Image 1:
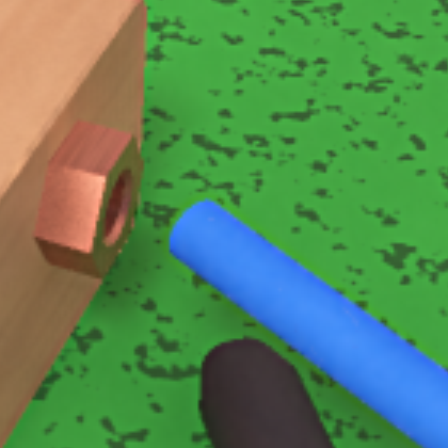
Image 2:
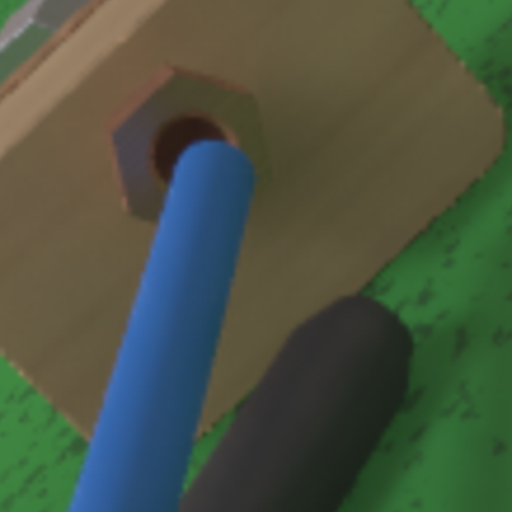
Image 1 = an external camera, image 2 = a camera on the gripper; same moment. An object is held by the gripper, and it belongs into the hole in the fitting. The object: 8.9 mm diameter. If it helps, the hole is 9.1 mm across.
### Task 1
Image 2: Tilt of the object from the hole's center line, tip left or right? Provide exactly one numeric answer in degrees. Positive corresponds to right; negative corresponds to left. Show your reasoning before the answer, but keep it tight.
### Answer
Tip at (215, 175)
50 mm back along its center line: (134, 473)
If it were straight, that would be at (324, 299)
The difference has a component of 166.5 px left
At about 11.54 px/mm, that's 166.5 / 11.54 = 14.4 mm
Its rear end leans asin(14.4 / 50) = 17° that way, so its tip points right
Final answer: 17

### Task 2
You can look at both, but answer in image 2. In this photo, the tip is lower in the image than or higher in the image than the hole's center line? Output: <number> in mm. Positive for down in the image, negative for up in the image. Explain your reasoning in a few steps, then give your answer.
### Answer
Tip at (215, 175), hole at (193, 156)
Gap along the axis ≈ 10.4 mm
Pushed straight in, it lands at (199, 157)
Its miss has a component of 0.9 px down in the image
Scale that way ≈ 8.43 px/mm
Offset = 0.9 / 8.43 = 0.1 mm
Final answer: 0.1

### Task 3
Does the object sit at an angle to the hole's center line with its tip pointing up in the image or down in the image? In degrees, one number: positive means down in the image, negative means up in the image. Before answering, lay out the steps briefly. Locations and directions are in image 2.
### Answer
Tip at (215, 175)
50 mm back along its center line: (134, 473)
If it were straight, that would be at (324, 299)
The difference has a component of 193.1 px down in the image
At about 11.21 px/mm, that's 193.1 / 11.21 = 17.2 mm
Its rear end leans asin(17.2 / 50) = 20° that way, so its tip points up in the image
Final answer: -20
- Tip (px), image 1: (193, 229)
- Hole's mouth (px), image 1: (118, 207)
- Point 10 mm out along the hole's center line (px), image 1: (190, 227)
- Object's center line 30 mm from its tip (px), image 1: (371, 362)
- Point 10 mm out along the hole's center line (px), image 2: (208, 174)
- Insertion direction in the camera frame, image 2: [0.01, -0.24, 0.97]
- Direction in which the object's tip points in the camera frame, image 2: [0.29, -0.55, 0.78]
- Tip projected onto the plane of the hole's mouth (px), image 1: (119, 208)
